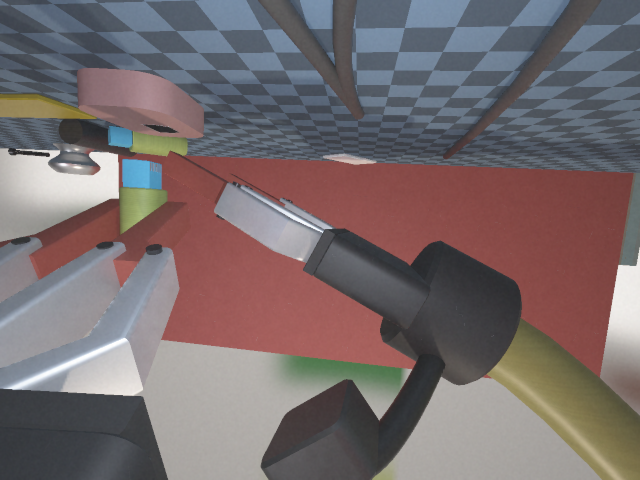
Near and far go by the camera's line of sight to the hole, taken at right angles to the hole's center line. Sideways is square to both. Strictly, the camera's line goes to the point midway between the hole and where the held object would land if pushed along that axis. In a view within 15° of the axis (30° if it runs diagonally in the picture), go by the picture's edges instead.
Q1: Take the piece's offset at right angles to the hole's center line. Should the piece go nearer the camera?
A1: No

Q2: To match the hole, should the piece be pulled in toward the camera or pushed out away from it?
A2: Pushed out

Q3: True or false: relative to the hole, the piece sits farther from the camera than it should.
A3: False

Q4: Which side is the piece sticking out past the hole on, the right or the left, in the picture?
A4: left

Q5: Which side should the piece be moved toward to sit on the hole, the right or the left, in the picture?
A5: right
